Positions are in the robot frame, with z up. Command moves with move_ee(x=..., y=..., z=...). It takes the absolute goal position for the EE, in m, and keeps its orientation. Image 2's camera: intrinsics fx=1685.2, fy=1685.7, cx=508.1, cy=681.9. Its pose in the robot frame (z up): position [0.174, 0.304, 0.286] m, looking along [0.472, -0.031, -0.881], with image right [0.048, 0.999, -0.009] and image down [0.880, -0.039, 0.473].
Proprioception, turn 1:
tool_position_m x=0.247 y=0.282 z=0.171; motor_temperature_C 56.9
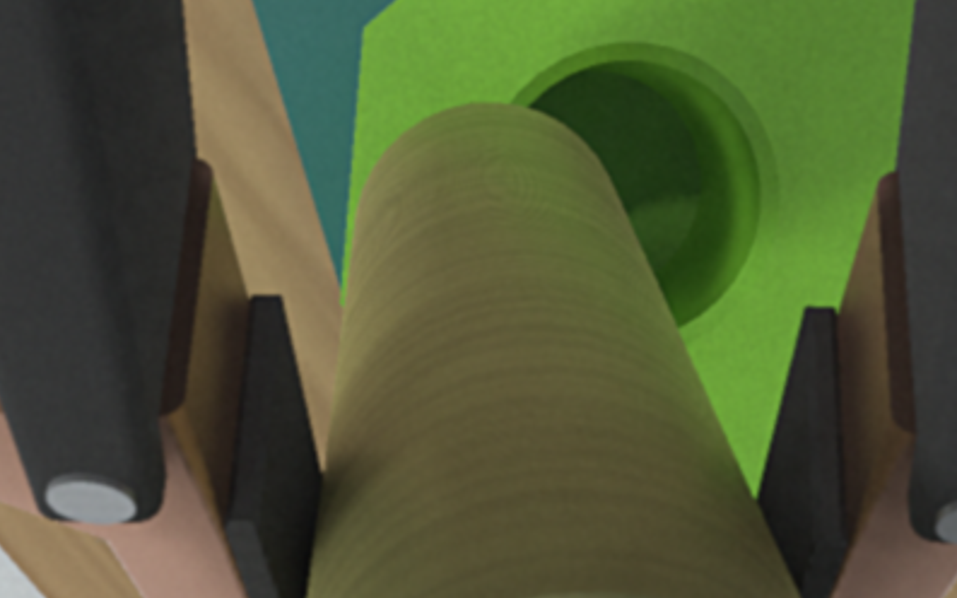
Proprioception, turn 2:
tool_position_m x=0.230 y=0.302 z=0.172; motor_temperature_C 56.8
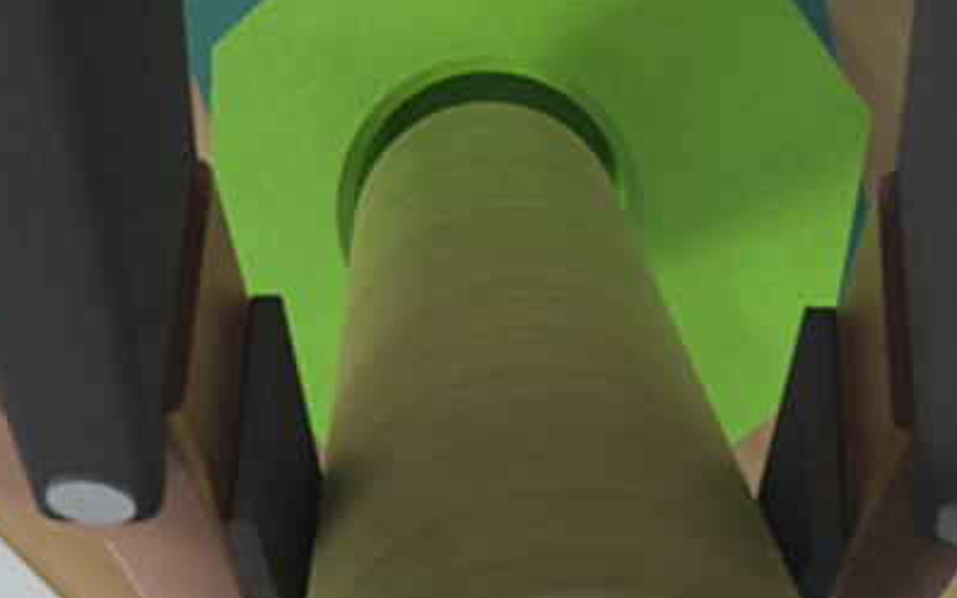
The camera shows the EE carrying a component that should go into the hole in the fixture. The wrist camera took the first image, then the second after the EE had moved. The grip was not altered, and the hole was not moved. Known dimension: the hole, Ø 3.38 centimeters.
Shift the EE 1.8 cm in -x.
move_ee(x=0.212, y=0.302, z=0.172)
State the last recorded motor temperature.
56.8 C
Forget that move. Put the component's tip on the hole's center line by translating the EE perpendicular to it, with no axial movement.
move_ee(x=0.230, y=0.302, z=0.172)
